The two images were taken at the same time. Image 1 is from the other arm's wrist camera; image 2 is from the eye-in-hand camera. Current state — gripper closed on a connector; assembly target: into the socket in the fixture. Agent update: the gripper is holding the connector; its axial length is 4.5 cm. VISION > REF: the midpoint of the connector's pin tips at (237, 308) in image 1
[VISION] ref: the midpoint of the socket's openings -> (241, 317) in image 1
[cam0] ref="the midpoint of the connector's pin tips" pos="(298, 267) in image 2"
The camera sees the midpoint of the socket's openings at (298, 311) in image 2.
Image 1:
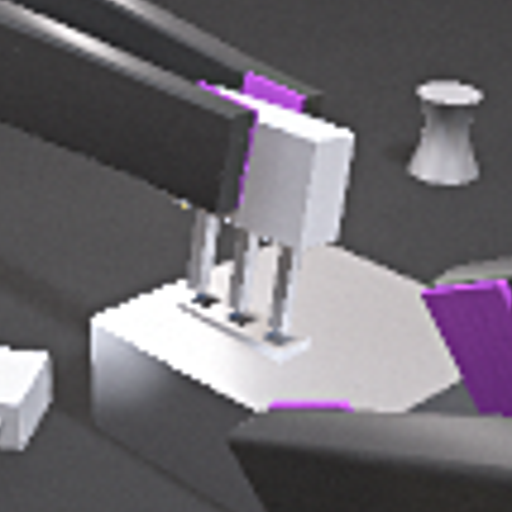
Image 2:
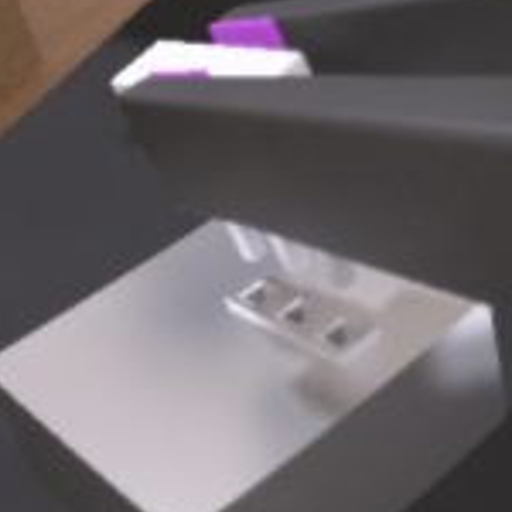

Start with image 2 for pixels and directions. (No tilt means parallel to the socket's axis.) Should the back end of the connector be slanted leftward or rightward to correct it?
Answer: It should be slanted rightward.
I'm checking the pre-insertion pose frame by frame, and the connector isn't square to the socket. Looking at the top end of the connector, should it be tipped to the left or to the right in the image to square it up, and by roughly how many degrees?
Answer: To the right, about 8°
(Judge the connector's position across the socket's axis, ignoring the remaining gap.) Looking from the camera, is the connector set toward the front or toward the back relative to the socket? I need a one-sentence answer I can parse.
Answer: It is set toward the back.
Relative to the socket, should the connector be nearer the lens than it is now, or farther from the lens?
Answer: Nearer
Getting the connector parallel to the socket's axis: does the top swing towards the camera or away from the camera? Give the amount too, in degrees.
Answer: 4 deg away
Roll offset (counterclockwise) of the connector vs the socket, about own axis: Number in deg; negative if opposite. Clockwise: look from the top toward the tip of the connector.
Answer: 5
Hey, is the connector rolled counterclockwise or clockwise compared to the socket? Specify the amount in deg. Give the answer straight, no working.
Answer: 5 deg counterclockwise
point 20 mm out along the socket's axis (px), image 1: (243, 239)
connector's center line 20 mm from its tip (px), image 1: (250, 224)
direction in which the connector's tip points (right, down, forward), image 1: [-0.13, 0.88, 0.45]
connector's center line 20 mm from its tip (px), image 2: (258, 185)
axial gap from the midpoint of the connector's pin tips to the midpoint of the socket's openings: 5.7 mm
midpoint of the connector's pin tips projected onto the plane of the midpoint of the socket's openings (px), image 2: (305, 291)
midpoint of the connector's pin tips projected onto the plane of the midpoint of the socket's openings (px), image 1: (237, 330)
